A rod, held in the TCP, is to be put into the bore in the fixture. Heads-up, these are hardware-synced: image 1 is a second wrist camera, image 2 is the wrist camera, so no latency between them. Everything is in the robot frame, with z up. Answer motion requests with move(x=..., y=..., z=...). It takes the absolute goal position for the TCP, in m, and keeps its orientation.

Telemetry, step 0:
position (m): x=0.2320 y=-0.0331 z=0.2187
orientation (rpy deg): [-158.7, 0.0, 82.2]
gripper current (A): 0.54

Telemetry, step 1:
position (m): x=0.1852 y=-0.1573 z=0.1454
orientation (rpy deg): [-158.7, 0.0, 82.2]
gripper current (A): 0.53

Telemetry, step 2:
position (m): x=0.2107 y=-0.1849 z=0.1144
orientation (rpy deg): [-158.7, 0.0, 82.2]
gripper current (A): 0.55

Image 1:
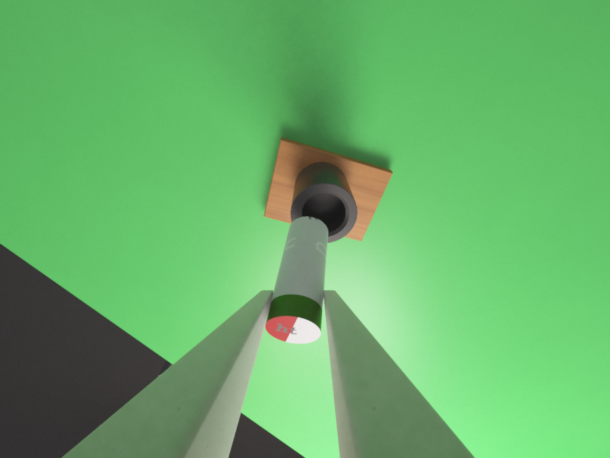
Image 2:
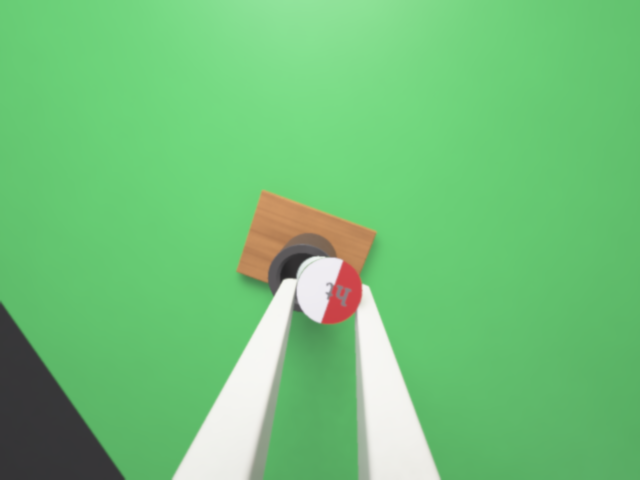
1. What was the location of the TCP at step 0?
x=0.2320 y=-0.0331 z=0.2187
